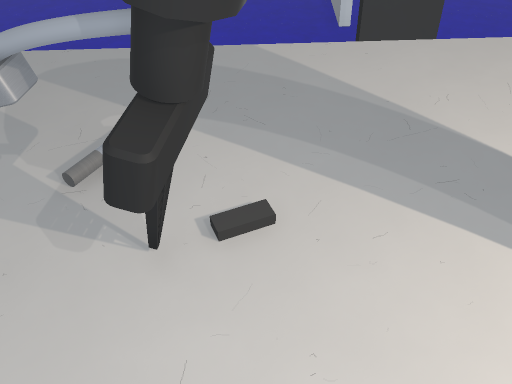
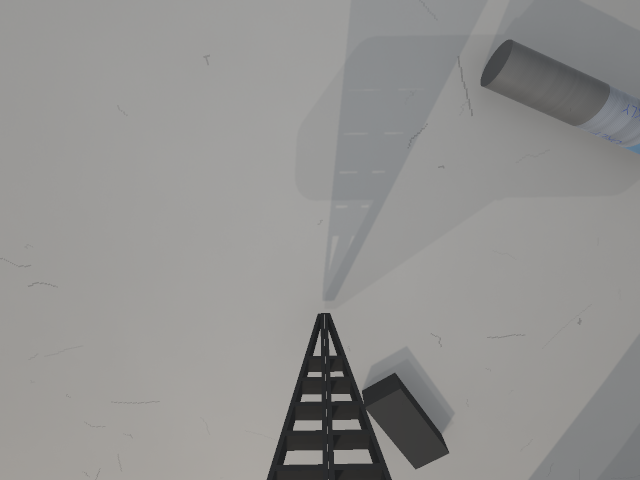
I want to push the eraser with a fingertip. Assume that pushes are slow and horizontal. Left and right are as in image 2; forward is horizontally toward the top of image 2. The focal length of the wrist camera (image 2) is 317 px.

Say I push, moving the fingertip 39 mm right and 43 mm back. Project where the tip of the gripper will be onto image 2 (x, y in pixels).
(399, 392)

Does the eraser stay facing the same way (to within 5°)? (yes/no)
no
